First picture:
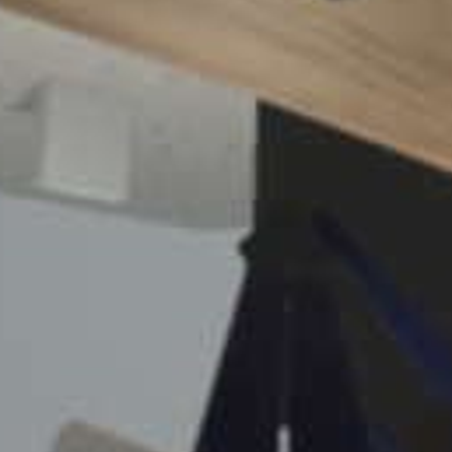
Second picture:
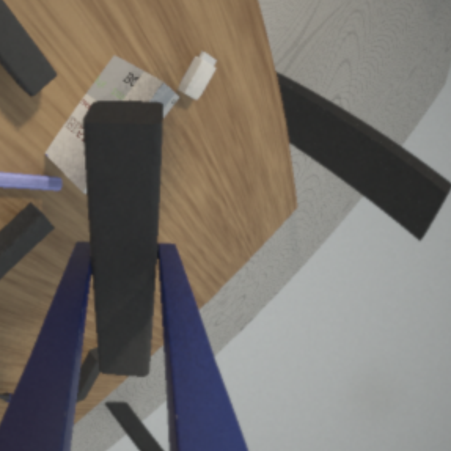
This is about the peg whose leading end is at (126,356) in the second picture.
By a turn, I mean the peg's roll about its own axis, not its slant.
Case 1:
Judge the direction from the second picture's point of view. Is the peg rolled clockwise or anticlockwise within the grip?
Clockwise
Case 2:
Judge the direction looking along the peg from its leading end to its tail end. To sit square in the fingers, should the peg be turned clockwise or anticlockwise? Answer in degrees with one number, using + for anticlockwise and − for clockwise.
-5
